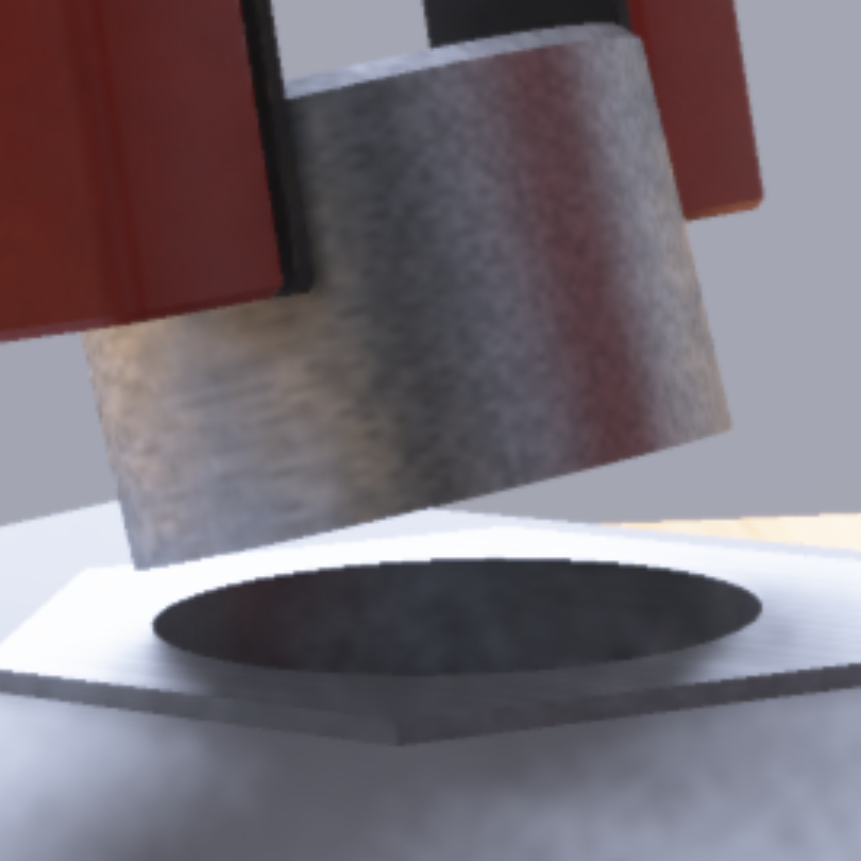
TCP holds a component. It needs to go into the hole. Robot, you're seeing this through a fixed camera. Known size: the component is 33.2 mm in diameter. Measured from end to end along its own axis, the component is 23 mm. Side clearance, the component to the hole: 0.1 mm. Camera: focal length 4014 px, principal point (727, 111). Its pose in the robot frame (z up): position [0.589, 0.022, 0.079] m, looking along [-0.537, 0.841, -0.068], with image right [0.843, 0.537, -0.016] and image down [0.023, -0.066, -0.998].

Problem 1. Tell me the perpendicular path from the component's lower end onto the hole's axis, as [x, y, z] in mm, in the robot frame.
[-0.2, 2.1, 0.0]
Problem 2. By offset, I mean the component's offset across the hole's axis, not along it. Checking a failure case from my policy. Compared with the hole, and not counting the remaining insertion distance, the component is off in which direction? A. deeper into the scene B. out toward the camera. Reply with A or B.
B
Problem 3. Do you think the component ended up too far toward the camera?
Yes
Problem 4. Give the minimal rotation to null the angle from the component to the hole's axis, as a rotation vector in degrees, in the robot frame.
[-1, 14, 0]
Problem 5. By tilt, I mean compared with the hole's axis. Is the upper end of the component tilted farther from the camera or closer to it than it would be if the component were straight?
farther
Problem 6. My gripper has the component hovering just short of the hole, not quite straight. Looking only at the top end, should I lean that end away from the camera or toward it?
Toward the camera.
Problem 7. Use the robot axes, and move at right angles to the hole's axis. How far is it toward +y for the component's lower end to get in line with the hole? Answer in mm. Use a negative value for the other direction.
2
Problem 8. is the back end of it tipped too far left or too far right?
left
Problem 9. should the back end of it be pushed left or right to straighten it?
right
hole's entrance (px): (458, 611)
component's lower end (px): (435, 498)
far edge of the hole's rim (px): (456, 557)
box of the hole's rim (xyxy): [151, 557, 761, 675]
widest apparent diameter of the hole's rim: 610 px
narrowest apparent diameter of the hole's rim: 117 px
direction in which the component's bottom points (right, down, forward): [0.23, 0.97, -0.05]
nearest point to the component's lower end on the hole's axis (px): (455, 492)
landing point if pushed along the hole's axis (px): (438, 618)
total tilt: 14°
